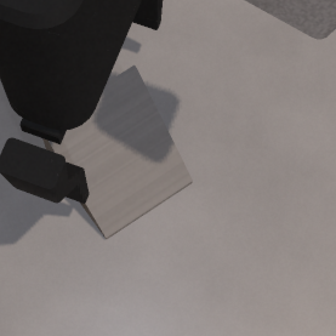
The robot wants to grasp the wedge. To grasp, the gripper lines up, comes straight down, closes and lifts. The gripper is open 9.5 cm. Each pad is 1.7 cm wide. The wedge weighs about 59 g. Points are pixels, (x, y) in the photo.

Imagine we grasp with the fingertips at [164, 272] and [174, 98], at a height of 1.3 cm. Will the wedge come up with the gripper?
No.
